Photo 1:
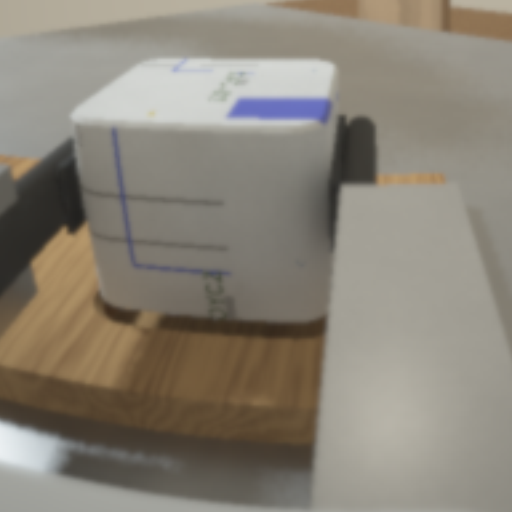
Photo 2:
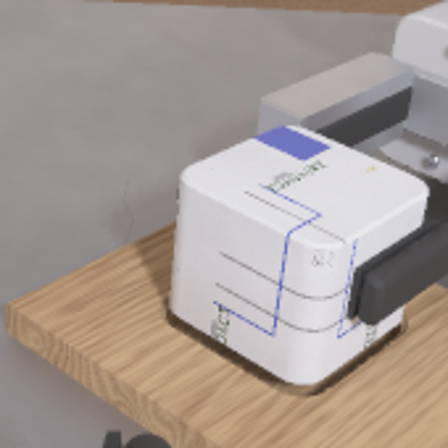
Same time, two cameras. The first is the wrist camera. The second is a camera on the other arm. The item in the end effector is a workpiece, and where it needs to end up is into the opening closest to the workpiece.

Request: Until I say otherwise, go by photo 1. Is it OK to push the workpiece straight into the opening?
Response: Yes. It's lined up and straight, so push it straight in.
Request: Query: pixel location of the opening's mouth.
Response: (232, 263)
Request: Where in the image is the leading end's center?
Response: (230, 257)
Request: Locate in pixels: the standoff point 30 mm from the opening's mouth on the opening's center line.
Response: (221, 137)
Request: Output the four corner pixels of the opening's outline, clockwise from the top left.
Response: (160, 208), (347, 216), (338, 334), (90, 314)
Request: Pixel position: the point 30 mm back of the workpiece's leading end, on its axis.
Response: (219, 130)
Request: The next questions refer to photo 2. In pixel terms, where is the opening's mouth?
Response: (285, 315)
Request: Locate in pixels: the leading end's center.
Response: (286, 312)
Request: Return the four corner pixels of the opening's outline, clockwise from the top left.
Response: (153, 310), (270, 245), (413, 319), (303, 401)
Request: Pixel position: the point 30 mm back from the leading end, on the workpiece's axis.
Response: (301, 212)
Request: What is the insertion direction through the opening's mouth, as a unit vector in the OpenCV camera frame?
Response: [-0.09, 0.87, 0.48]
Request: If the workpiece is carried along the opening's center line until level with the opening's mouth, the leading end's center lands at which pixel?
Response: (285, 316)
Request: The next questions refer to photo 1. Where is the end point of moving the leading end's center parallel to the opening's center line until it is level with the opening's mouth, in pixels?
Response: (231, 262)
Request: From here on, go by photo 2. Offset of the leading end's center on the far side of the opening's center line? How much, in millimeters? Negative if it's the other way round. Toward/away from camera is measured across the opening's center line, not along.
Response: -0.4
